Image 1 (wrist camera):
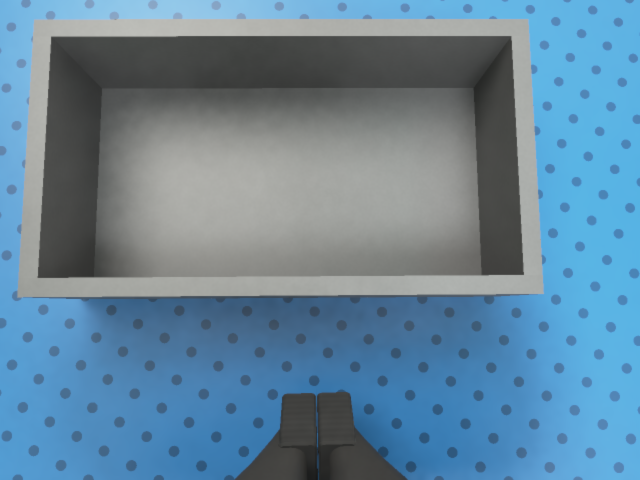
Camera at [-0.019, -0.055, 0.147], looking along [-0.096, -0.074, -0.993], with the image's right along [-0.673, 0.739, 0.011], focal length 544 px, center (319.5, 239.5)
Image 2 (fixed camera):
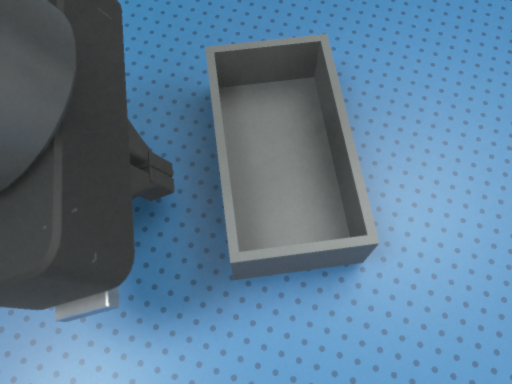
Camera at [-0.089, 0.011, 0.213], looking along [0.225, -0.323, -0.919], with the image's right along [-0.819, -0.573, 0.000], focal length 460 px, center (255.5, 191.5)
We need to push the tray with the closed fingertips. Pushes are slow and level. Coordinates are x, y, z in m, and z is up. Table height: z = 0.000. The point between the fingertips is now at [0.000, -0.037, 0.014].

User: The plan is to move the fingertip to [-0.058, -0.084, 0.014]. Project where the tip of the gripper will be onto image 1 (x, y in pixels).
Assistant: [335, 115]

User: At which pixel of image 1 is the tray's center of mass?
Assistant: [286, 175]

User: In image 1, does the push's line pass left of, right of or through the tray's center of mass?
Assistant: Right of it

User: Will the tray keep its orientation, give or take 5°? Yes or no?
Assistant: No

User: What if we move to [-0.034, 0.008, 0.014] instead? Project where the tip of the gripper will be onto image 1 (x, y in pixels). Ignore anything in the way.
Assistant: [555, 440]

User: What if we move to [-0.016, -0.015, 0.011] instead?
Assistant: [426, 430]
